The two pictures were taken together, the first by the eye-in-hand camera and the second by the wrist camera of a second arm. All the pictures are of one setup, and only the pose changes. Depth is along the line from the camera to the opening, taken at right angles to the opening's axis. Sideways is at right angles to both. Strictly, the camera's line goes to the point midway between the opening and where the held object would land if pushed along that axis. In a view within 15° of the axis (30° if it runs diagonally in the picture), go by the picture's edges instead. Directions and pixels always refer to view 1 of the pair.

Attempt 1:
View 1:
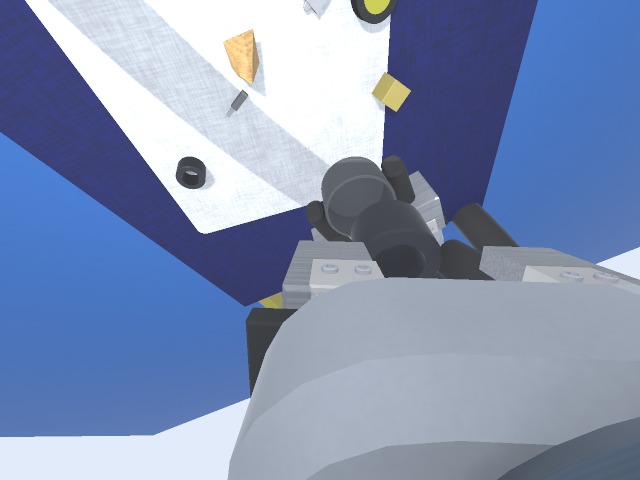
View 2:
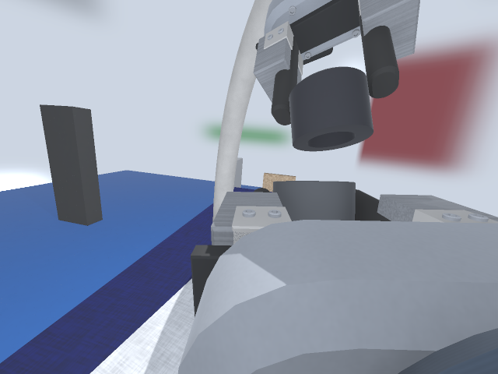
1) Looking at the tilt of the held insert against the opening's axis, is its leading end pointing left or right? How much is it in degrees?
Right, 4 degrees
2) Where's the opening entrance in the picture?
[361, 209]
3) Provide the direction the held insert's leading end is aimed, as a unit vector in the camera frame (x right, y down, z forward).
[0.03, -0.56, 0.83]

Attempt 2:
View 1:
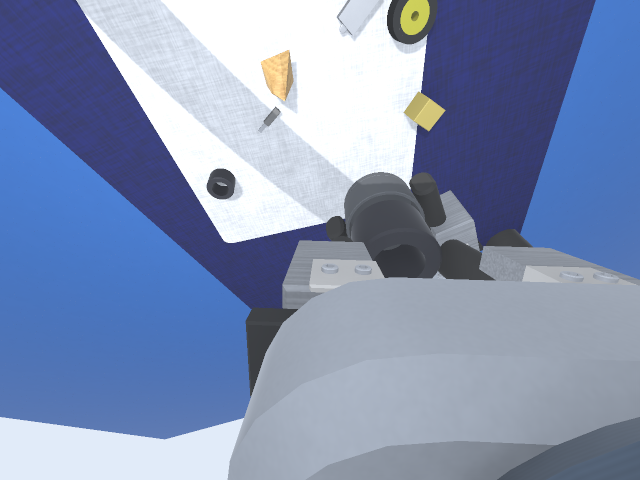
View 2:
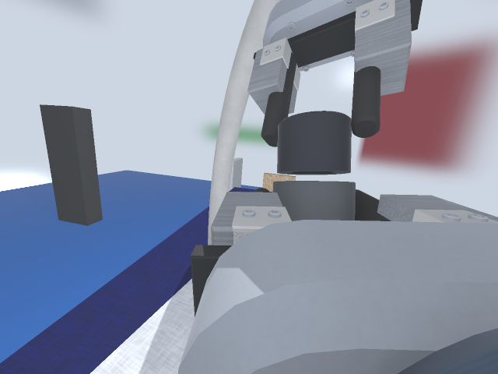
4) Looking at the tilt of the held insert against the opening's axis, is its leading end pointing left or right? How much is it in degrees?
0 degrees
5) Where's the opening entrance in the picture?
[385, 227]
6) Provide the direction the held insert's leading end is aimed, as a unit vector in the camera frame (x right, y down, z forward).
[0.03, -0.56, 0.83]

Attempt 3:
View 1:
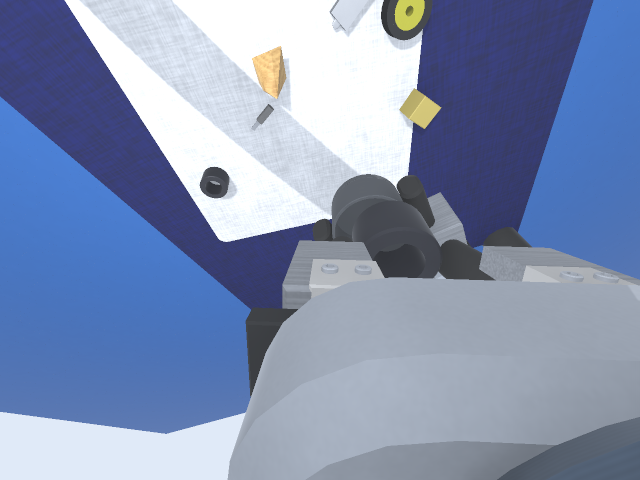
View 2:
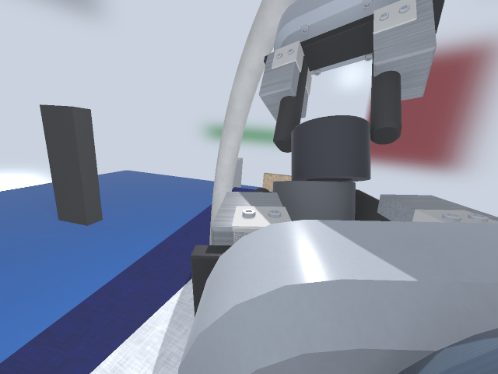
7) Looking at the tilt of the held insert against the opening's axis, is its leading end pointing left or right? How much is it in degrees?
Right, 1 degree
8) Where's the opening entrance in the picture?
[371, 231]
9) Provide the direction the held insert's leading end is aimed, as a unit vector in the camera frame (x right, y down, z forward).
[0.06, -0.54, 0.84]
